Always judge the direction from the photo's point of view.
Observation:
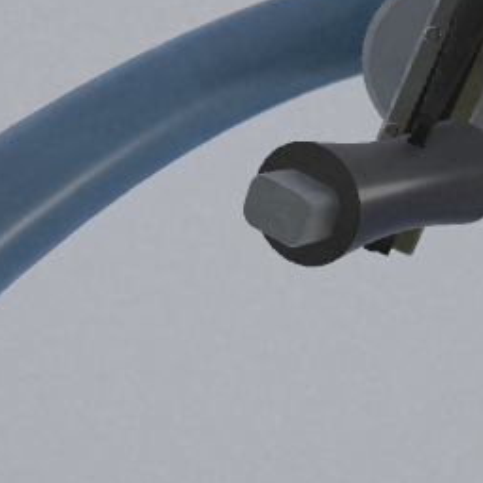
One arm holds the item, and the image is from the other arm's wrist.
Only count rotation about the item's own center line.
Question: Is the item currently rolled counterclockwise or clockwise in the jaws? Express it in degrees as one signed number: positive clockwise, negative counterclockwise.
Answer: -6

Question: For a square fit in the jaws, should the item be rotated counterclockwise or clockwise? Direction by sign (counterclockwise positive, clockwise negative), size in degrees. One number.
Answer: -6
